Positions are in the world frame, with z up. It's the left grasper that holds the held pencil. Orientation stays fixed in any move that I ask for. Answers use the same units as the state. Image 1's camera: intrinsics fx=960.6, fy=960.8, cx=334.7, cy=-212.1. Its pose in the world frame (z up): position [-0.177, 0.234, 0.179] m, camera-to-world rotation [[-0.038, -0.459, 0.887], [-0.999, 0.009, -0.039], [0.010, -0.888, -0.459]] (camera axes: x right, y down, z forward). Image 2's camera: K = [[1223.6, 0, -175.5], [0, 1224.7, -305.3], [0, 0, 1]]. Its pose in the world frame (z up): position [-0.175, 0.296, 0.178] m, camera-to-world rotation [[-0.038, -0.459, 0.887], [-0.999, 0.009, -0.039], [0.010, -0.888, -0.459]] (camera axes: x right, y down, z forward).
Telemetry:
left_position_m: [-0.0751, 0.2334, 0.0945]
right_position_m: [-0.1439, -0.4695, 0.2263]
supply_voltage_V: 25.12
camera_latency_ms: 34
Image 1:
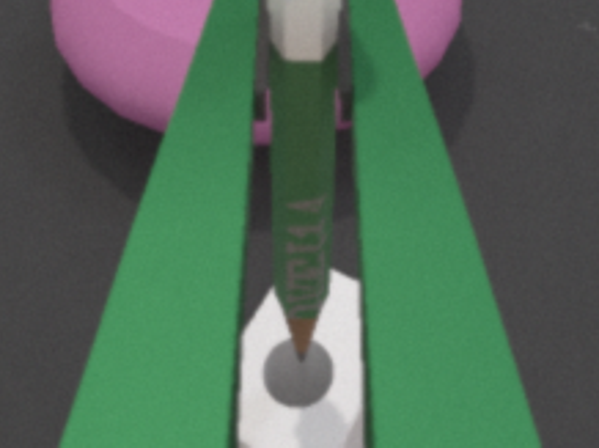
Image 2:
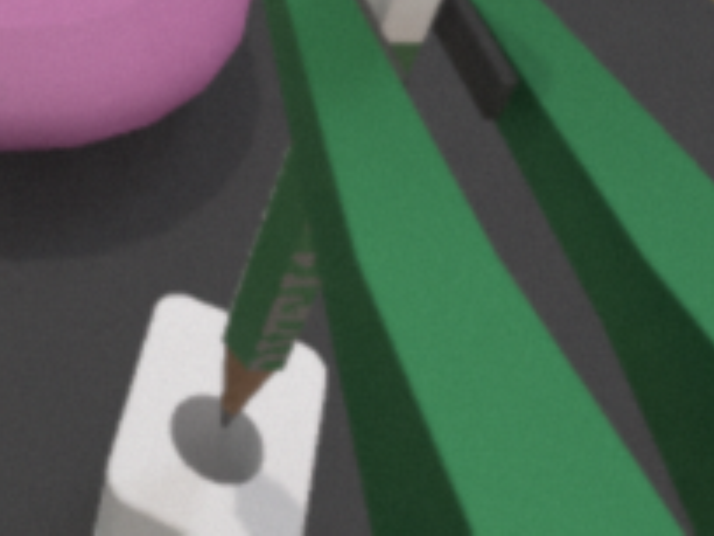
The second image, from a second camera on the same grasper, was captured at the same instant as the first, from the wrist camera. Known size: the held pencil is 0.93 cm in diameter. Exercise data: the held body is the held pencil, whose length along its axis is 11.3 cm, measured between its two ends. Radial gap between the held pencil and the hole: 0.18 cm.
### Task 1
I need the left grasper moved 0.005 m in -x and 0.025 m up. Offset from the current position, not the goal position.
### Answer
[-0.0050, 0.0000, 0.0250]
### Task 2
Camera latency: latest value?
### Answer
34 ms
